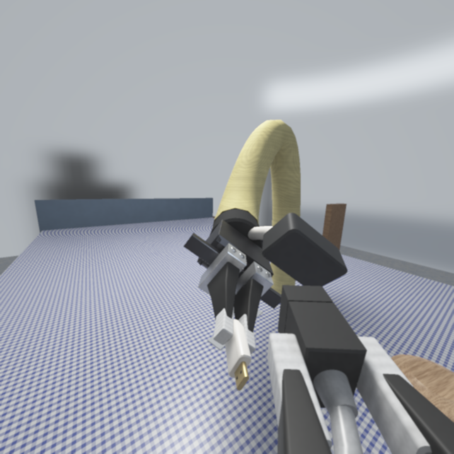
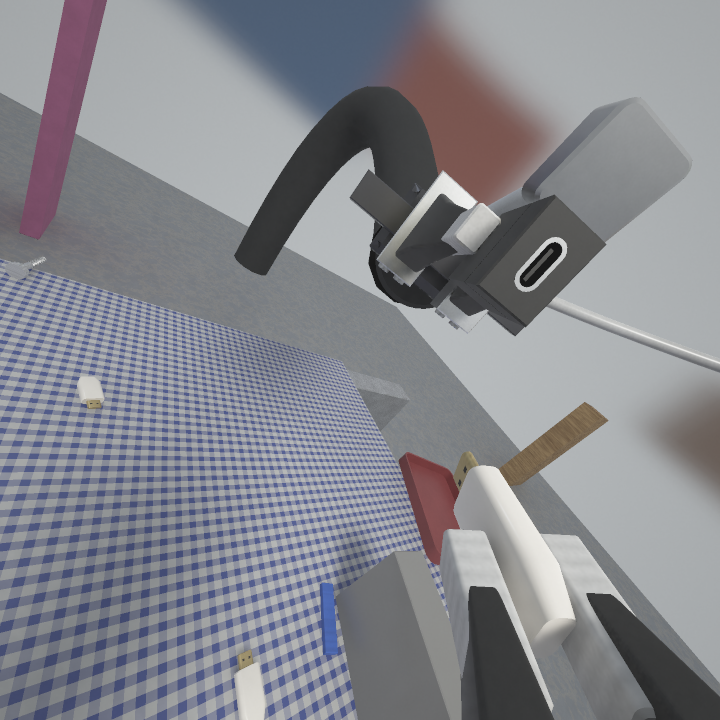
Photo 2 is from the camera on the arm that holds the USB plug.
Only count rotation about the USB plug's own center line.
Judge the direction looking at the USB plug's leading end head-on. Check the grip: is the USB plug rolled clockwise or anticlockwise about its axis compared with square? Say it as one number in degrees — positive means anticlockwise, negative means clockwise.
10

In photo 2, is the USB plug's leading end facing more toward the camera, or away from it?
Away

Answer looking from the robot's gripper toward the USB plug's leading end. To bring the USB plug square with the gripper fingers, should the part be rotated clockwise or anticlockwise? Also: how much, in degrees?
10° anticlockwise
